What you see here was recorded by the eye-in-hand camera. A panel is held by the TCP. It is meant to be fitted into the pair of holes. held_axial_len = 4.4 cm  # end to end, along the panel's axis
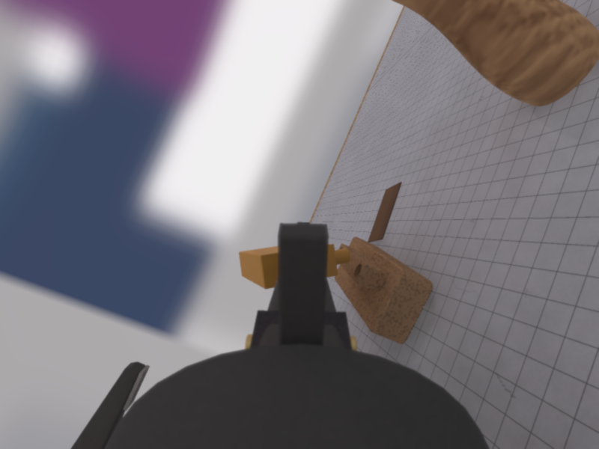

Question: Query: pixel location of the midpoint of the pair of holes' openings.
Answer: [347, 260]

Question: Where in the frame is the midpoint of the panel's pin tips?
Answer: [330, 254]

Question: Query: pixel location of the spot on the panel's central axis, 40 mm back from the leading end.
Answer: [258, 266]

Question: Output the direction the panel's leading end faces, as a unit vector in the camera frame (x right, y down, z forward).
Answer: [0.93, -0.12, 0.34]

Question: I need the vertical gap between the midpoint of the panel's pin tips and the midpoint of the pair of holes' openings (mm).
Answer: 12.4 mm

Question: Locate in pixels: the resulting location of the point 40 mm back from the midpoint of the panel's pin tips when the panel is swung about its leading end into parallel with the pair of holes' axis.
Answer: [262, 223]

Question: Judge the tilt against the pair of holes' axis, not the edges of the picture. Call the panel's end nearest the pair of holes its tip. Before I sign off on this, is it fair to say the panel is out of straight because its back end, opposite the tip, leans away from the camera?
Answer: No

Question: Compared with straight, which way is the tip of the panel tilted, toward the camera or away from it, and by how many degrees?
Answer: Away from the camera, 11°

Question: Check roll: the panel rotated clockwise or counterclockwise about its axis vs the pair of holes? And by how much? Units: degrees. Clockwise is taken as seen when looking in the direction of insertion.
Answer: counterclockwise, 14°

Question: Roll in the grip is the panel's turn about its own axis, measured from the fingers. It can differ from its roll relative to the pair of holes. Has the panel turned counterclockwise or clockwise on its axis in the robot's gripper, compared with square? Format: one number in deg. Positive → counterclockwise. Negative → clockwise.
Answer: +24

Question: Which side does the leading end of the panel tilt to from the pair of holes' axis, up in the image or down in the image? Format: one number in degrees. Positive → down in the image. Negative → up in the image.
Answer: -30

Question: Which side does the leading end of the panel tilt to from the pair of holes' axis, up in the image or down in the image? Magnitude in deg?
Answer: up, 30°

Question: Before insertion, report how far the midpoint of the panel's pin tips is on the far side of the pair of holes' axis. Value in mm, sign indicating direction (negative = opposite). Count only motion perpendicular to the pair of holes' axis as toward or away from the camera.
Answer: -6.3
